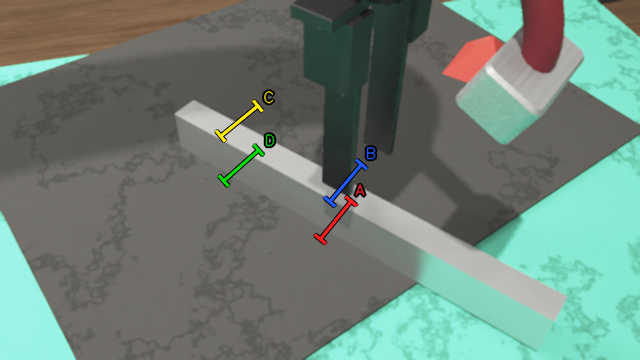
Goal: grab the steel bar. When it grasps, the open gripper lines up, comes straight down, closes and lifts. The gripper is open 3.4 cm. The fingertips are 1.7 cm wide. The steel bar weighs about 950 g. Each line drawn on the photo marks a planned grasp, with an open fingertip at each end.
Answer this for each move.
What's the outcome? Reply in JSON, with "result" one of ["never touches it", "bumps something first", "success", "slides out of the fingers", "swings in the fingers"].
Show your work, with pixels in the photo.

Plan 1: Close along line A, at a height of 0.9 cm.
Open fingertips: (320, 239) and (351, 201)
Way in: clear.
The fingers overlap it by 1.9 cm from their tips.
Width at the pads: 1.7 cm
Once gripped, the pads press on it head-on.
Weight: about 950 g
Center of mass: (344, 210), 0.2 cm horizontally from the middle of where it's gripped
The pads can hold that.
Answer: {"result": "success"}
